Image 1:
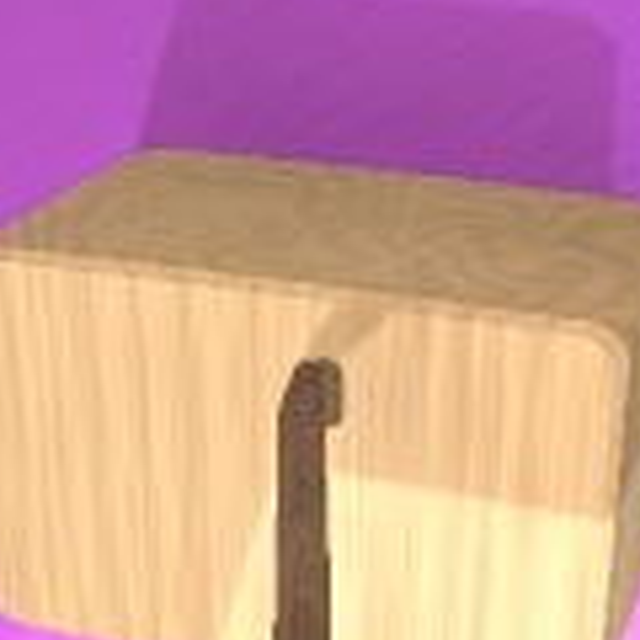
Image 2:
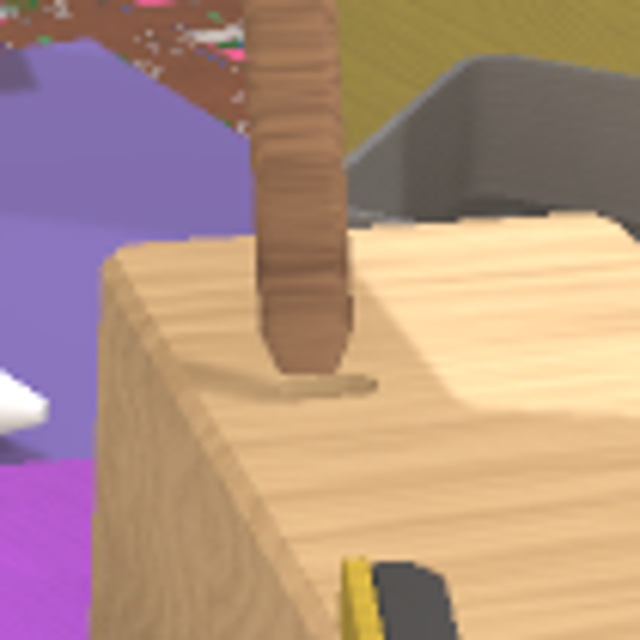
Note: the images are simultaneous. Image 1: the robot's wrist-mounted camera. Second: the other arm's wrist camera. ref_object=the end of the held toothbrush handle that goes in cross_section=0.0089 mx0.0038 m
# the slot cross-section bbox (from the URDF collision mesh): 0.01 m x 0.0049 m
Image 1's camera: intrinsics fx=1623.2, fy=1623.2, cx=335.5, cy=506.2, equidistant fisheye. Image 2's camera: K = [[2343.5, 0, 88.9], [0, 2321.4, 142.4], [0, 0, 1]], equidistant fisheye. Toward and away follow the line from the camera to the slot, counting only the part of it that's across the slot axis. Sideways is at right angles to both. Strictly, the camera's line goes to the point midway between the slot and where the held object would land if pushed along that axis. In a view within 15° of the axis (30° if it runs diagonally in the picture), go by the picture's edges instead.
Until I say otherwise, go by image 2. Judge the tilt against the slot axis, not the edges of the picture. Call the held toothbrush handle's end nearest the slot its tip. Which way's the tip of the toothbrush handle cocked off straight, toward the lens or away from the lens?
Toward
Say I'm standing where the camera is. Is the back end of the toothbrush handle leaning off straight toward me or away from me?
Away
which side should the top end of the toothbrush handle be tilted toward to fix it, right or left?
right
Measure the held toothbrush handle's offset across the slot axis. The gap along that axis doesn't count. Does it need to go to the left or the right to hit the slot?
right
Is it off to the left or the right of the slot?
left
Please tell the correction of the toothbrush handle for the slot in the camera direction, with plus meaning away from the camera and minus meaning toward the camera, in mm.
+3.3 mm
